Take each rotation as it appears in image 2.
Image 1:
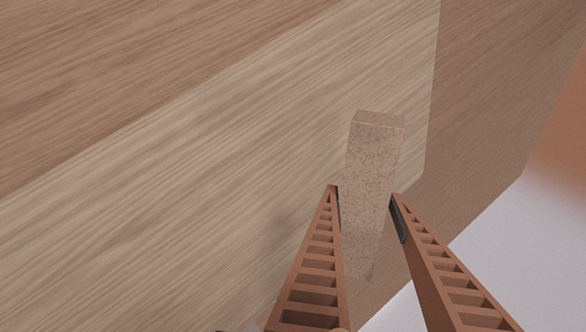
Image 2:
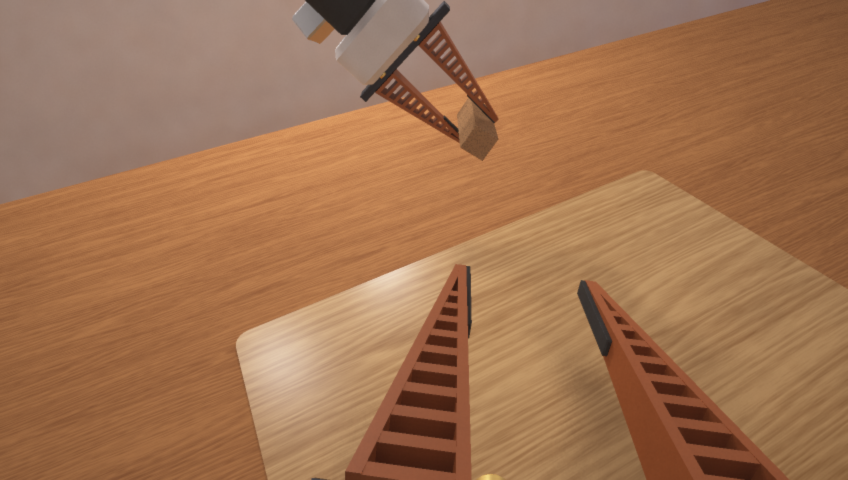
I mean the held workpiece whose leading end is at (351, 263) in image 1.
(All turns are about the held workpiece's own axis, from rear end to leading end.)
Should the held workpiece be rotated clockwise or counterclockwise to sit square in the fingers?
clockwise

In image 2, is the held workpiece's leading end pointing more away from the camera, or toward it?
toward

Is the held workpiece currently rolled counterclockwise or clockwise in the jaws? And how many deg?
13° counterclockwise
